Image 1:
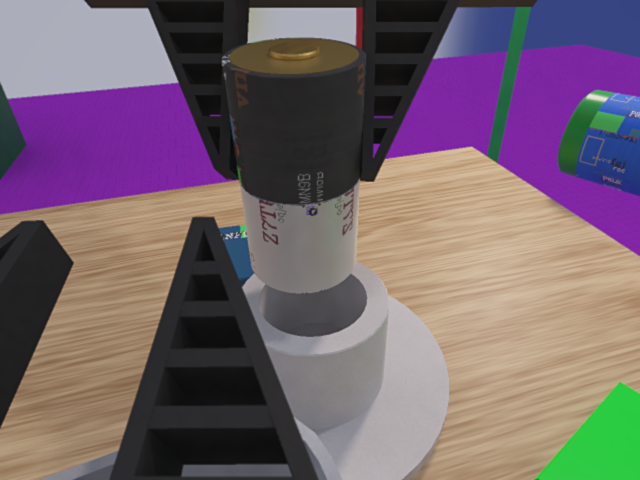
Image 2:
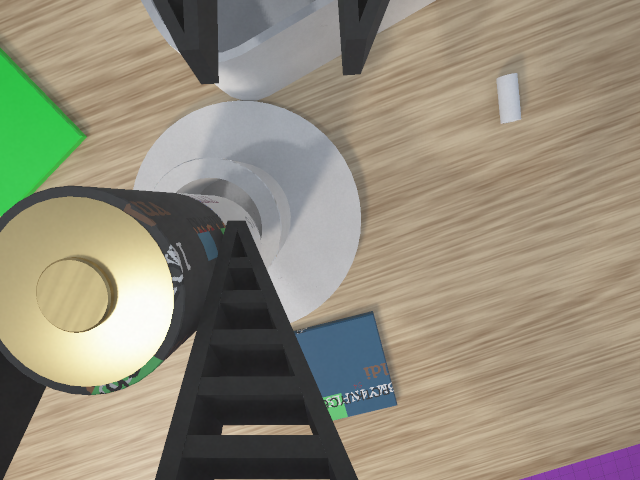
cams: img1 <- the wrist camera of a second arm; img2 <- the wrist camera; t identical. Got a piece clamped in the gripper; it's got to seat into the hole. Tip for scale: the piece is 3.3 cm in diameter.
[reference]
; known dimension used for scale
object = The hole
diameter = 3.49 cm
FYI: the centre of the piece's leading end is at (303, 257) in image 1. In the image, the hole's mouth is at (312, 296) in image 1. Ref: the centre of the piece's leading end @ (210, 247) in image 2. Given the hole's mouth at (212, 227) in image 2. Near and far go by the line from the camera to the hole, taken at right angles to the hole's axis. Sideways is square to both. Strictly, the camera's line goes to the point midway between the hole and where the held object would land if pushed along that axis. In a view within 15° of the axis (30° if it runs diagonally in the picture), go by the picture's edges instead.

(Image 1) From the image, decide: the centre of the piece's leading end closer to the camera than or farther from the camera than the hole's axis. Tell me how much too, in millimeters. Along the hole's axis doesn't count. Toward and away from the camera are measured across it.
4.9 mm farther
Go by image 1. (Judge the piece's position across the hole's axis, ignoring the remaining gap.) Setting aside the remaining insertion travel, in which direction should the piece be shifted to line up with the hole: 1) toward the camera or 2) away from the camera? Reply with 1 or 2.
1
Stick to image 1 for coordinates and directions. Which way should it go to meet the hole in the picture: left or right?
Right
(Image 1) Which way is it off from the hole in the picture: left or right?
Left
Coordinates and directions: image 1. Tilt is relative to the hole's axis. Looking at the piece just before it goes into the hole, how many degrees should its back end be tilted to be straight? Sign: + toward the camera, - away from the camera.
-4°
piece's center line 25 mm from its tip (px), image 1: (300, 188)
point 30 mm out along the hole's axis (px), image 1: (309, 216)
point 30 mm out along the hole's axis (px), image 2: (178, 242)
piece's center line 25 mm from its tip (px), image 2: (177, 258)
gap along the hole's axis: 12.2 mm
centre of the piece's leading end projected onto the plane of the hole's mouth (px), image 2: (221, 240)
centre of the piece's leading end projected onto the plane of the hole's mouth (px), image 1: (305, 287)
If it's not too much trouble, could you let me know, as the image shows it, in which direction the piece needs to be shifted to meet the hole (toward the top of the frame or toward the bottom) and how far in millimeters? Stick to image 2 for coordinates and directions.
Toward the top of the frame, 5.4 mm
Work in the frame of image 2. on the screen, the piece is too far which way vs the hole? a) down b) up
a
